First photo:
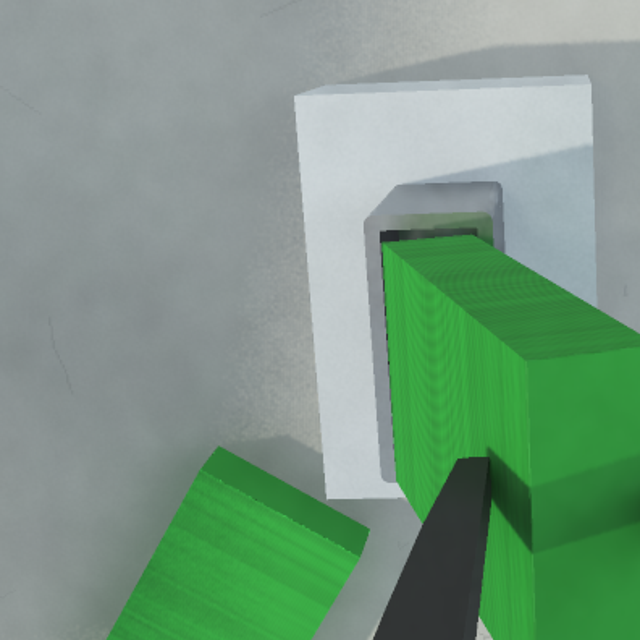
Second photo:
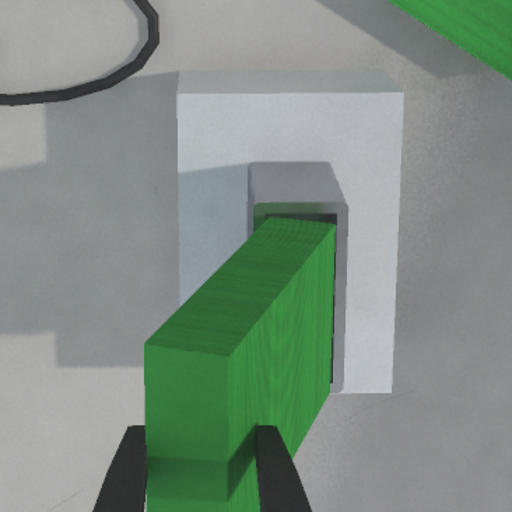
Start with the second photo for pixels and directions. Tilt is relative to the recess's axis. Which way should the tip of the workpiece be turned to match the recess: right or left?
Left
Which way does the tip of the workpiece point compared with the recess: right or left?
Right
